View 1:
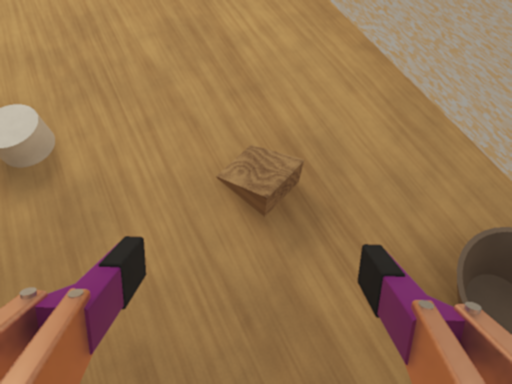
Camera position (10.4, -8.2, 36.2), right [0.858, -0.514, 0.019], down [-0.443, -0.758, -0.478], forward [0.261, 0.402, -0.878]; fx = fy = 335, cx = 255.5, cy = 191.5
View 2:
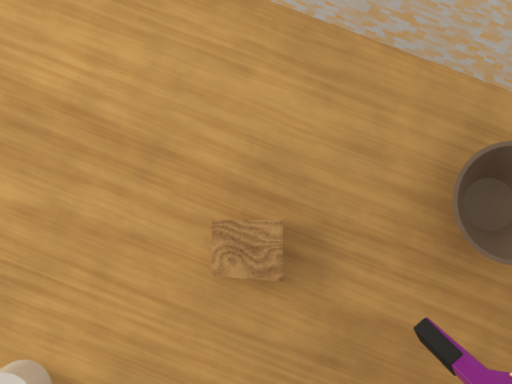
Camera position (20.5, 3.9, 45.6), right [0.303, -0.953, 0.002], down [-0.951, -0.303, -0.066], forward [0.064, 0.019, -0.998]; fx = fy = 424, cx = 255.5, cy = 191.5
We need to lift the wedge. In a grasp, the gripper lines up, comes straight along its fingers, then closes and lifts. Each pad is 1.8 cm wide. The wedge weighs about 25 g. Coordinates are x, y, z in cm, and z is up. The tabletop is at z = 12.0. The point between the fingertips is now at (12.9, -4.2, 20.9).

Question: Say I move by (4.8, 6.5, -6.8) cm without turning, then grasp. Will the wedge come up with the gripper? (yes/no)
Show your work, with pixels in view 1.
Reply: Open fingertips: (196, 181) and (328, 186)
Their height above the table: 2.1 cm
Way in: clear.
The fingers overlap it by 2.0 cm from their tips.
They meet a corner or a slope.
That's too steep for friction to hold.
Answer: no
